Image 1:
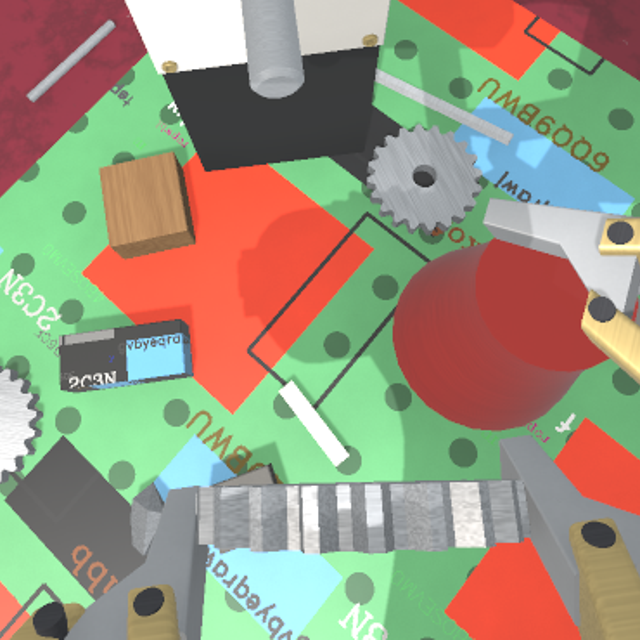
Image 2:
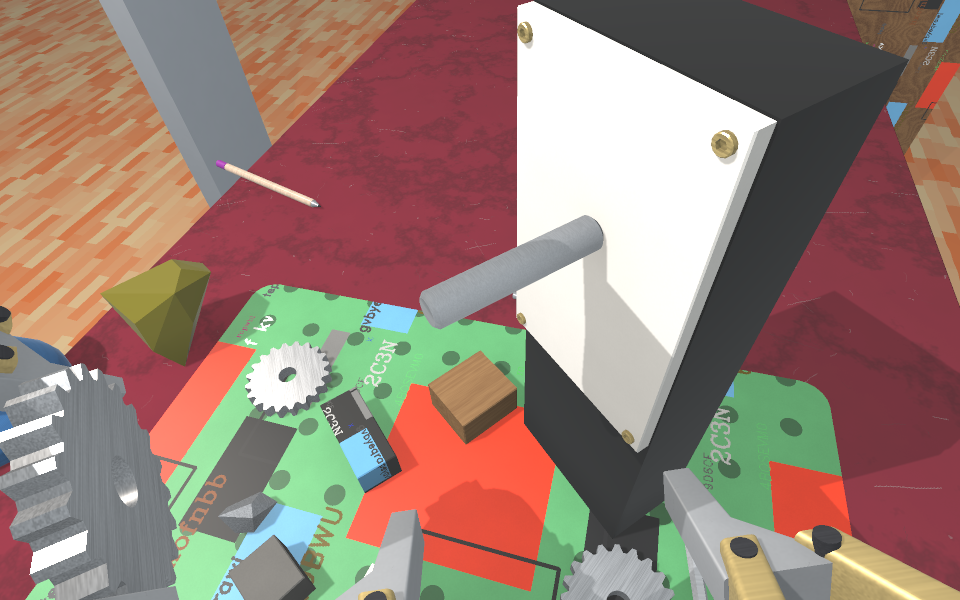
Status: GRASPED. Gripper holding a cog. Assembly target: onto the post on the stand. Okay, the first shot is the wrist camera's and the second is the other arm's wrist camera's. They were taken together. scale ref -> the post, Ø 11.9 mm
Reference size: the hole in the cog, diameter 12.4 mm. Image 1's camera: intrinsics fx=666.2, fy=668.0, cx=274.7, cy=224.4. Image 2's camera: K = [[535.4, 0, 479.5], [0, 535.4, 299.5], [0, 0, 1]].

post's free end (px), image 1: (277, 87)
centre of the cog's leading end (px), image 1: (355, 483)
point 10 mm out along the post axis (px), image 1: (283, 129)
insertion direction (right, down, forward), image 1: [-0.11, -0.95, 0.31]
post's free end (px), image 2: (427, 312)
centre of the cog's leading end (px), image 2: (124, 481)
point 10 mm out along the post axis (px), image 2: (395, 328)
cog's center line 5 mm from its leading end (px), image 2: (100, 490)
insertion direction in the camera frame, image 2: [0.85, -0.42, 0.32]
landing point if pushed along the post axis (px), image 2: (436, 325)
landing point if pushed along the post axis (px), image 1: (301, 85)
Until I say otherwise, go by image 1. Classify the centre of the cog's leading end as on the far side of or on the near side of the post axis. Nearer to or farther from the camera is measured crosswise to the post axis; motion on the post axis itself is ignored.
far side
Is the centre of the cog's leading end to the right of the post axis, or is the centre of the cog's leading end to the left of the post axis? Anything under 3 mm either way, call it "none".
right
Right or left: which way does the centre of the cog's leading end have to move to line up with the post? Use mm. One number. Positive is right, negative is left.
-5
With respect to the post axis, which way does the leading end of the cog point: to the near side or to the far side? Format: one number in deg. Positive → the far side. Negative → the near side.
3.2
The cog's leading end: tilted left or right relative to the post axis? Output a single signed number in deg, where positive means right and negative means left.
4.7
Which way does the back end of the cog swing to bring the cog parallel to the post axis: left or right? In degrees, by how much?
right, 4.7°
